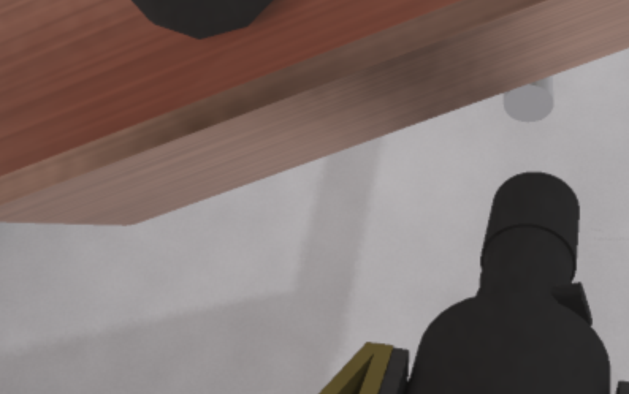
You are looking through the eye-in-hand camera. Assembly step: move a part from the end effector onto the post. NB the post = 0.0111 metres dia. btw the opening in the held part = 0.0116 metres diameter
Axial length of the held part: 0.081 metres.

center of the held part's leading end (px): (535, 209)
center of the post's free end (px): (528, 104)
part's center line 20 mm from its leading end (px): (527, 270)
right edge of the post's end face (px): (553, 103)
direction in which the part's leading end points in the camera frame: [0.09, -0.52, 0.85]
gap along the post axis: 35.6 mm
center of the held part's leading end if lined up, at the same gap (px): (532, 230)
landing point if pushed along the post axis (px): (531, 81)
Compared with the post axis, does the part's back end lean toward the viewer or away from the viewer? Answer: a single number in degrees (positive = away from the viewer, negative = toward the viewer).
-19
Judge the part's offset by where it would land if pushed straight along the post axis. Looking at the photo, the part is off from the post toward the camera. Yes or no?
Yes
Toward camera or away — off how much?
6.5 mm toward the camera.
